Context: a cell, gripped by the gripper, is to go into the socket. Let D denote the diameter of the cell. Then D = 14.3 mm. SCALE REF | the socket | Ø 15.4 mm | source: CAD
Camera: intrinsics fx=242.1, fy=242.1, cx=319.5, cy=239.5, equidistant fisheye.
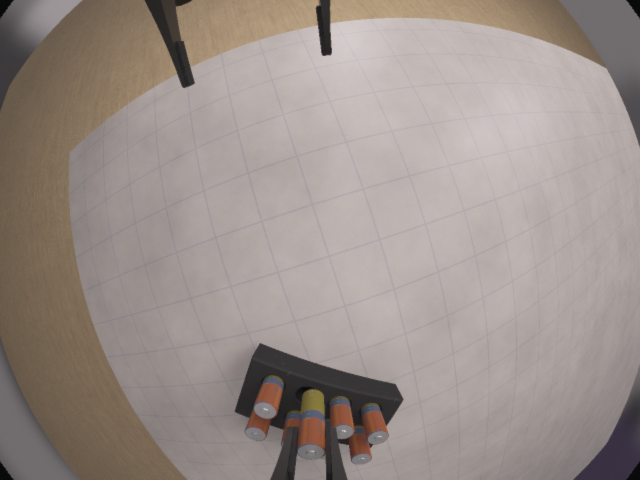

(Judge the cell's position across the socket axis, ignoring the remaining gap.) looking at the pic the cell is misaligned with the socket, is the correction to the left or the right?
to the left

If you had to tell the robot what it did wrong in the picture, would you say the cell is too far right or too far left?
I'd say it's too far right.

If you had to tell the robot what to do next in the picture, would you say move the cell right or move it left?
I'd say move it left.

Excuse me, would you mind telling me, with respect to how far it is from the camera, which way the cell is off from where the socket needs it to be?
Too near the camera

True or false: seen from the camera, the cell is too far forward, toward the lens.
True

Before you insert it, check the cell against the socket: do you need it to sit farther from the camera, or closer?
Farther
